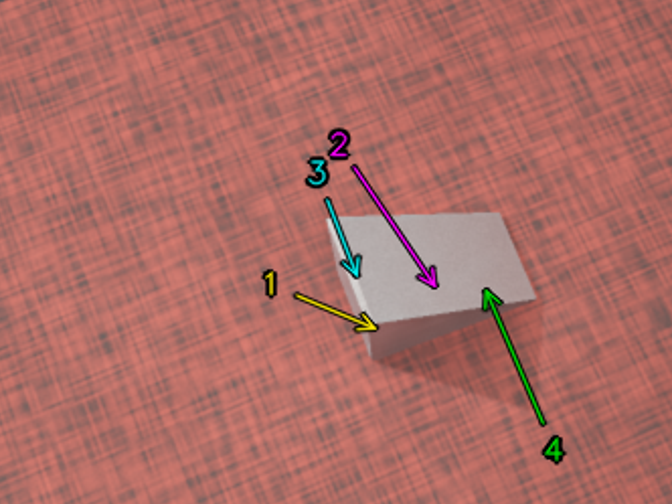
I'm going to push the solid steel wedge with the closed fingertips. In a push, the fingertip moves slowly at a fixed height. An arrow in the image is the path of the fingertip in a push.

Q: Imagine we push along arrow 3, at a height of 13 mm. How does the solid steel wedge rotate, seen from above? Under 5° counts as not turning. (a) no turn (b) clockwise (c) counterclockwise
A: c
